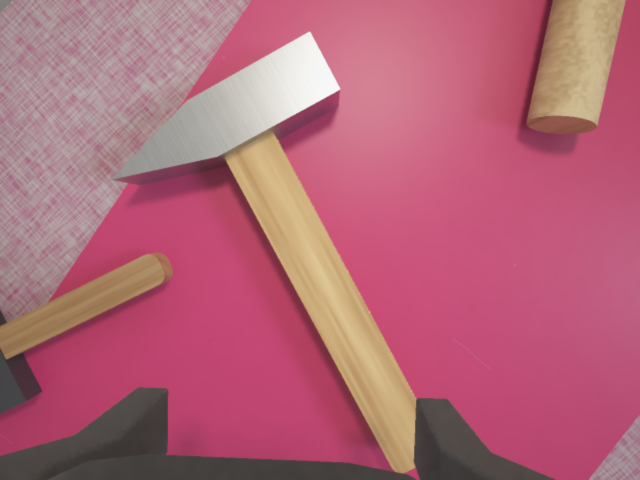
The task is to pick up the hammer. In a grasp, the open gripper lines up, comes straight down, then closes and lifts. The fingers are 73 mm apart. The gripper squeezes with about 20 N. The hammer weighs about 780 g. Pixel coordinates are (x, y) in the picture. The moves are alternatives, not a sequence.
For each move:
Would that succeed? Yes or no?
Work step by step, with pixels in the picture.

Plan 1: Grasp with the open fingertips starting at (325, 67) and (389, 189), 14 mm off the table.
Way in: a finger hits the hammer at (305, 62).
Answer: No

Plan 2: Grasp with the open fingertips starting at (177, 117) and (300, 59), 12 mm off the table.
Way in: a finger hits the hammer at (170, 127).
Answer: No
